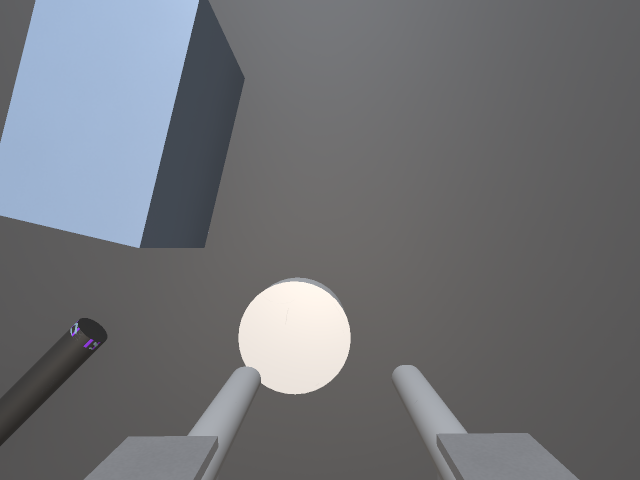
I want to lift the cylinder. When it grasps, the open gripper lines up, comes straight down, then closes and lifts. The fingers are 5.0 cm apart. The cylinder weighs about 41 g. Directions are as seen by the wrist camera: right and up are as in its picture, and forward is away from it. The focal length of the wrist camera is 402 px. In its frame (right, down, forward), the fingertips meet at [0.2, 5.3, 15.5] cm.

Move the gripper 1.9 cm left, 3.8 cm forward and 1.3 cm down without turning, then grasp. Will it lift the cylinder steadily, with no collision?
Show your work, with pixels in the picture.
Open fingertips: [233, 379] and [338, 377]
Their height above the table: 1.0 cm
Way in: clear.
The fingers overlap it by 1.3 cm from their tips.
They only catch its edge, so the first finger pushes it aside.
Answer: No.

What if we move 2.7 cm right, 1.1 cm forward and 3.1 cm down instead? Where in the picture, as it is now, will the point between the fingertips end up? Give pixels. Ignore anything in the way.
[392, 445]

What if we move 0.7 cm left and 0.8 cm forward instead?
[308, 372]
